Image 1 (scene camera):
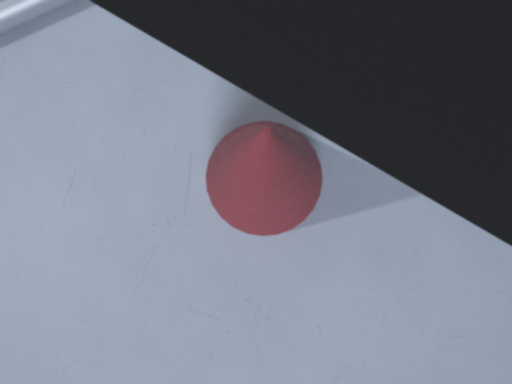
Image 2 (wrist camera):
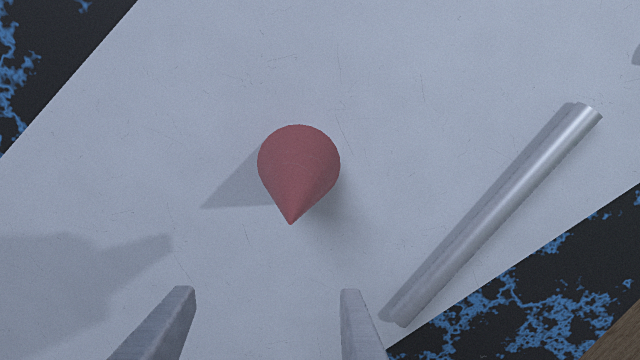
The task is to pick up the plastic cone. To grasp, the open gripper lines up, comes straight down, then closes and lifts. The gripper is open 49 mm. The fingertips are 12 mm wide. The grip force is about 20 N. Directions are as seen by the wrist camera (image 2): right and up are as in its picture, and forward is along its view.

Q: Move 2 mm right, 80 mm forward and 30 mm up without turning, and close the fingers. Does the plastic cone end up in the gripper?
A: Yes.

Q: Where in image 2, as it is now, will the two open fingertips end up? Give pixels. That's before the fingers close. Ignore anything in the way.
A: (245, 198) and (336, 200)

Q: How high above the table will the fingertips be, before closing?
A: 52 mm
